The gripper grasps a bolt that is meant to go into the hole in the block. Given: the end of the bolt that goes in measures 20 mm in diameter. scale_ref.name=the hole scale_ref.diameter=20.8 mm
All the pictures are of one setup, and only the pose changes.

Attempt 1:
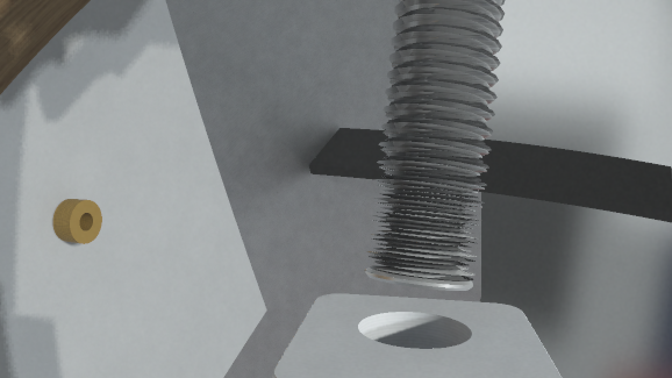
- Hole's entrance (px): (415, 328)

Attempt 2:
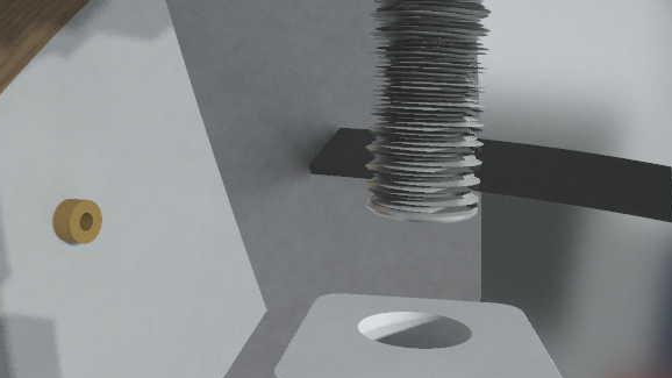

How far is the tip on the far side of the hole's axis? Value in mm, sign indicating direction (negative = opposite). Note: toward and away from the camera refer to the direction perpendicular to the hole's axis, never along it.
-0.1
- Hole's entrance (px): (415, 328)

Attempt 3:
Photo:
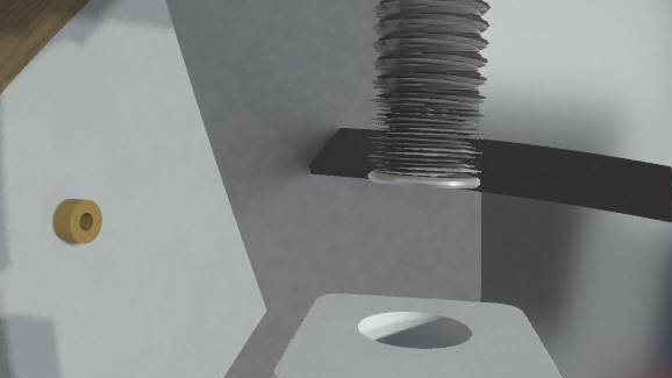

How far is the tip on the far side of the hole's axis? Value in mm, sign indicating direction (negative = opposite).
0.0
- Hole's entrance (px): (415, 328)

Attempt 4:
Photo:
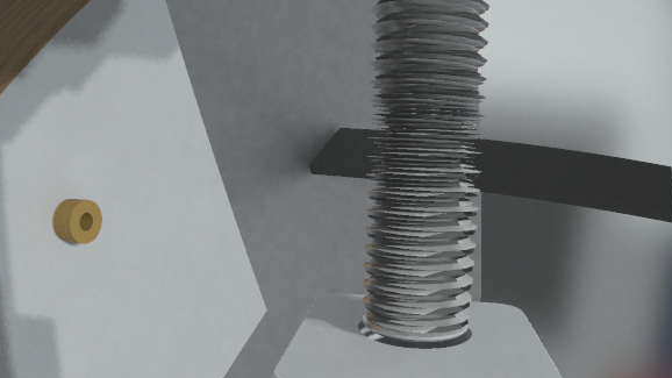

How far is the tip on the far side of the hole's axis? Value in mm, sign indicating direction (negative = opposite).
-0.2
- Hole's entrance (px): (415, 328)

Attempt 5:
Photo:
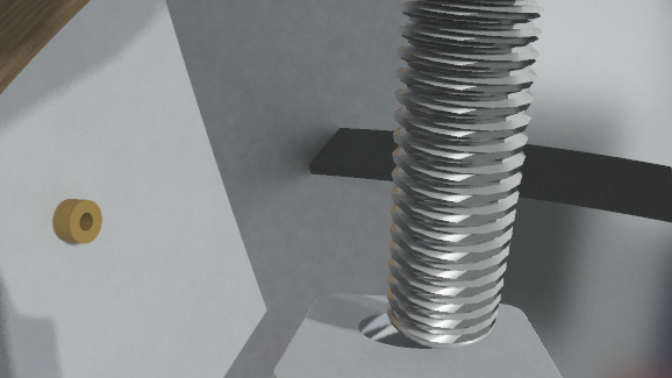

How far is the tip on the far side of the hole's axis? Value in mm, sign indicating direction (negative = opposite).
-1.4
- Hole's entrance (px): (415, 328)

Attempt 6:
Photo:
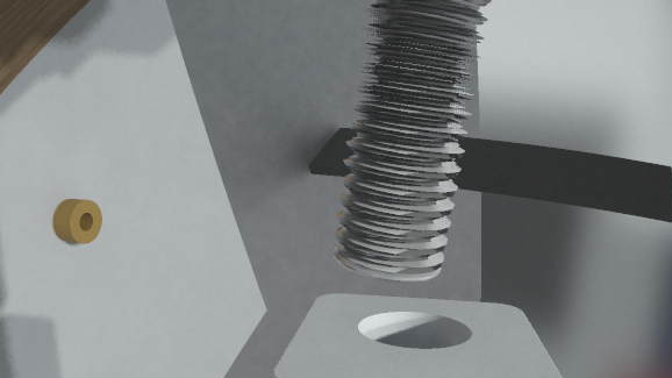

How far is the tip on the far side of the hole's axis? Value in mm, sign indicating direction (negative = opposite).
0.2
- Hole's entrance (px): (415, 328)
